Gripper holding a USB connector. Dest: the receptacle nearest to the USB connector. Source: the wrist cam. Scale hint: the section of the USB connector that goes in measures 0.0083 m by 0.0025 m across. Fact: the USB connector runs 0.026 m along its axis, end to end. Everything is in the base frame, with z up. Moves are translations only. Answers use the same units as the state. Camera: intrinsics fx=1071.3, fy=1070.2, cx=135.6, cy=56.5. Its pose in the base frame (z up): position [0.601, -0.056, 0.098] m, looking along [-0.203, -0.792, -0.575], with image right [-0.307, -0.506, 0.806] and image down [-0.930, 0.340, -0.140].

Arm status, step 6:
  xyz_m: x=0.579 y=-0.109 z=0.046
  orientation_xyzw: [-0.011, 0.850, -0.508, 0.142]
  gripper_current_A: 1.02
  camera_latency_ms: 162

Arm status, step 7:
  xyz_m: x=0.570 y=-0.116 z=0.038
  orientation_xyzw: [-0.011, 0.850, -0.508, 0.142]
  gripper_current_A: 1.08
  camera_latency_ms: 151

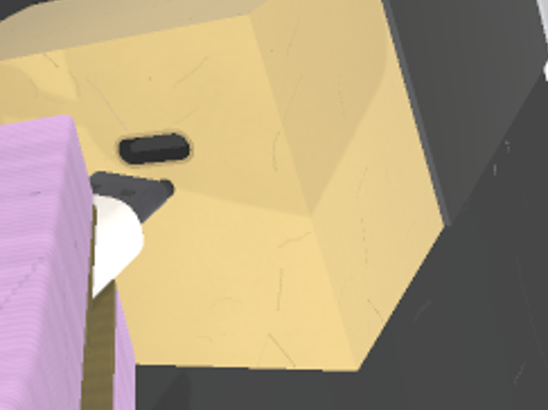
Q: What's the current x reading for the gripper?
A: 0.570 m

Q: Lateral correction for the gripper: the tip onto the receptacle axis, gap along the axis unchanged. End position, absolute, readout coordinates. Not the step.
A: x=0.570 y=-0.116 z=0.035
